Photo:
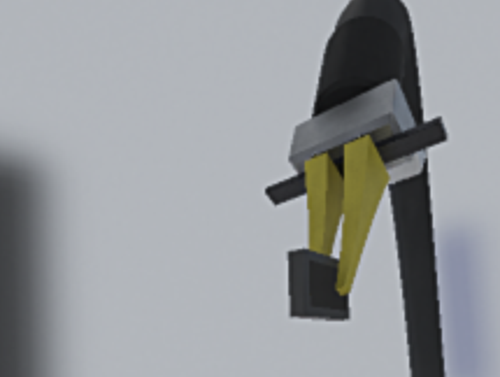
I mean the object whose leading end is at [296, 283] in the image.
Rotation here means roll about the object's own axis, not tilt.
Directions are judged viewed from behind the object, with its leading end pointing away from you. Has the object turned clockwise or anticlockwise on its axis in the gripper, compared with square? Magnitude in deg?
Anticlockwise, 6°
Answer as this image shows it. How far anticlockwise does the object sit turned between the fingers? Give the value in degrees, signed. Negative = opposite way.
-6
